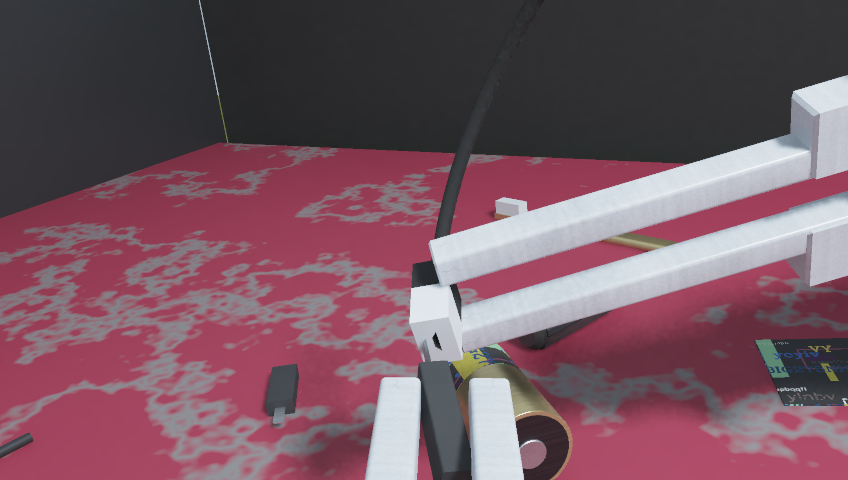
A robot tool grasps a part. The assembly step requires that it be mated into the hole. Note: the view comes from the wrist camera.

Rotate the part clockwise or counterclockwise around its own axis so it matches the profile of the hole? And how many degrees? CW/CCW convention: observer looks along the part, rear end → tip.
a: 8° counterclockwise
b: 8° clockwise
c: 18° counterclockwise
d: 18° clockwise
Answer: c
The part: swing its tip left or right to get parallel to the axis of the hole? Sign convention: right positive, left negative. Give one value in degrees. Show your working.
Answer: Tip at x=424, y=345
30 mm back along its center line: x=445, y=436
If it were straight, that would be at x=420, y=441
The difference has a component of 24.0 px right
At about 4.44 px/mm, that's 24.0 / 4.44 = 5.4 mm
Its rear end leans asin(5.4 / 30) = 10° that way, so its tip points left
=> +10
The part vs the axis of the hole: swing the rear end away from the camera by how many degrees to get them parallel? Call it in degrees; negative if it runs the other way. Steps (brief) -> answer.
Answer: Tip at x=424, y=345
30 mm back along its center line: x=445, y=436
If it were straight, that would be at x=420, y=441
The difference has a component of 4.1 px closer to the camera
At about 2.78 px/mm, that's 4.1 / 2.78 = 1.5 mm
Its rear end leans asin(1.5 / 30) = 3° that way, so its tip points farther from the camera
=> +3
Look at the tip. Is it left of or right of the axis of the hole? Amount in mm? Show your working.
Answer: Tip at x=424, y=345, hole at x=436, y=341
Gap along the axis ≈ 0.3 mm
Pushed straight in, it lands at x=424, y=344
Its miss has a component of 12.3 px left
Scale that way ≈ 3.92 px/mm
Offset = 12.3 / 3.92 = 3.1 mm
=> 3.1 mm left
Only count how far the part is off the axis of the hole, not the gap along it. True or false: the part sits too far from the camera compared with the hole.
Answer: True
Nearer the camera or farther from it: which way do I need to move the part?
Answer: Nearer the camera.
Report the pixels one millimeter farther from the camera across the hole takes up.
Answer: 2.8
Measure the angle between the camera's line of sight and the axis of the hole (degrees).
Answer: 46
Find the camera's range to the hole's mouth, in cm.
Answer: 20.5 cm
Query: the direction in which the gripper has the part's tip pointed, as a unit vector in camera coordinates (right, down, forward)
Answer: [-0.16, -0.58, 0.80]
